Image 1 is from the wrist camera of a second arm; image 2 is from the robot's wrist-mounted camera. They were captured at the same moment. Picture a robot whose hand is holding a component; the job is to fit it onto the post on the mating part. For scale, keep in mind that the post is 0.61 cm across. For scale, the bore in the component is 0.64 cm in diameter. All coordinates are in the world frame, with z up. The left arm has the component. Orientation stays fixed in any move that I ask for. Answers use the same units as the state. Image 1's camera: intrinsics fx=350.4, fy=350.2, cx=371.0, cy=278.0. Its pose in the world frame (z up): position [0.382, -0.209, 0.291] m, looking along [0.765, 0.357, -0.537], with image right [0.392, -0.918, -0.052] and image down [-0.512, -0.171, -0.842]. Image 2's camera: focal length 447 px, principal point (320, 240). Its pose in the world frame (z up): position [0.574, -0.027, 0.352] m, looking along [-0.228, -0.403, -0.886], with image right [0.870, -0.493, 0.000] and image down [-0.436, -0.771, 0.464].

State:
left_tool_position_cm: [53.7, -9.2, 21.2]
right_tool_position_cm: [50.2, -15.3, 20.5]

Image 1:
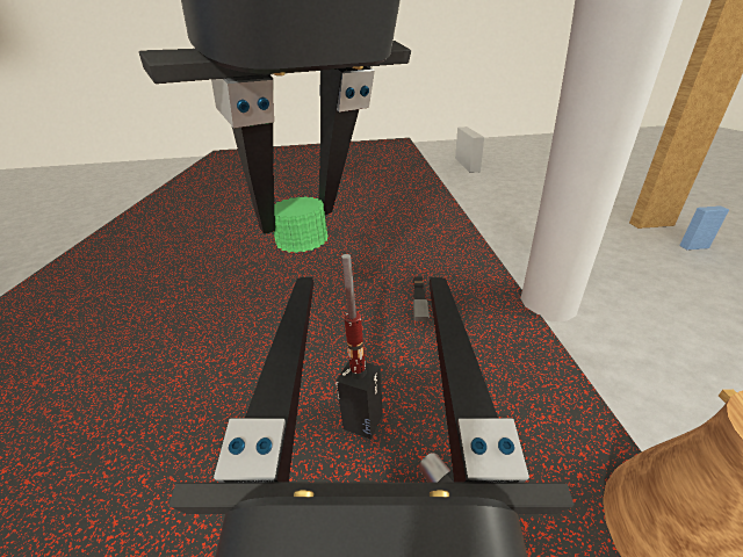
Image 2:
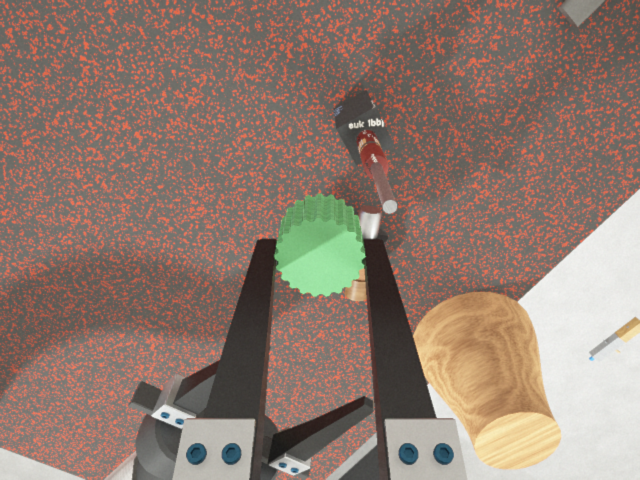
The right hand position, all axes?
[50.2, -15.3, 20.5]
